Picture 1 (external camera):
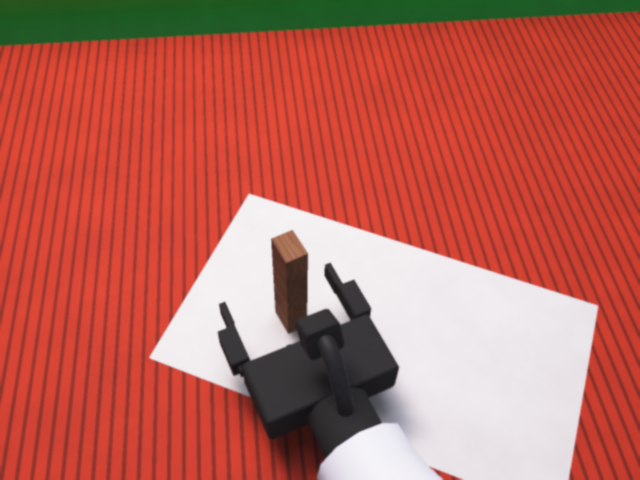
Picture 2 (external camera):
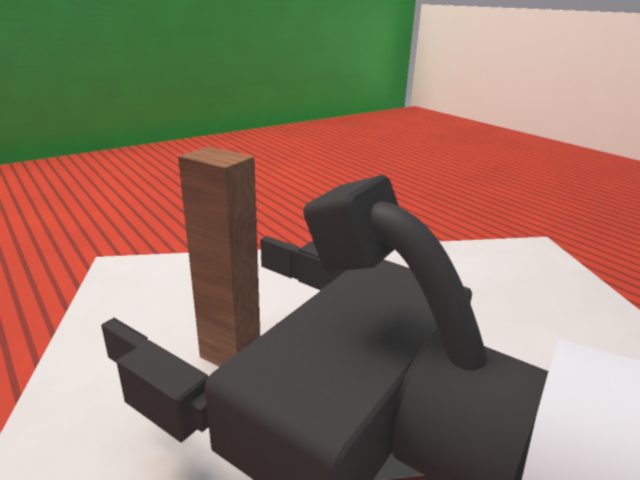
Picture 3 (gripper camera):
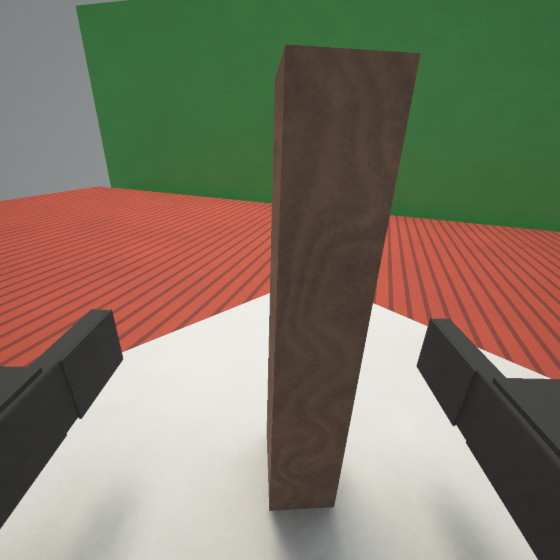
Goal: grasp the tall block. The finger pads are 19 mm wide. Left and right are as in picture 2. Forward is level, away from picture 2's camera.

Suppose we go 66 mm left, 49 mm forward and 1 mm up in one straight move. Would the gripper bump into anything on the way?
Yes.
